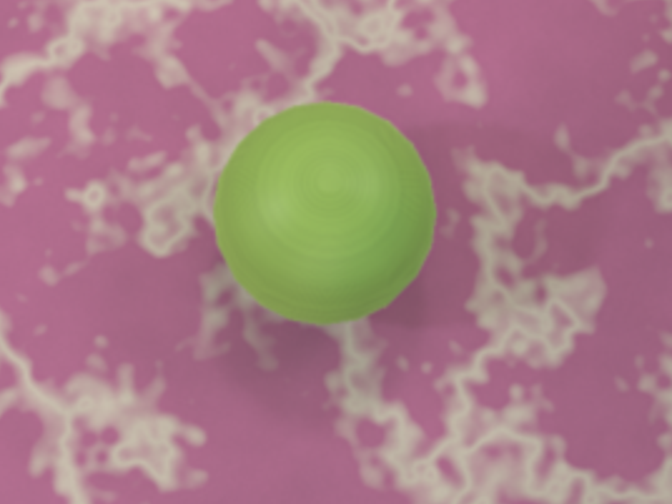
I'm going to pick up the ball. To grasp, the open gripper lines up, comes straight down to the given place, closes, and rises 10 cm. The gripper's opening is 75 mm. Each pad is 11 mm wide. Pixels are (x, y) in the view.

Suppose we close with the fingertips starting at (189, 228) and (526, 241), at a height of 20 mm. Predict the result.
It's held firmly, and lifts cleanly.
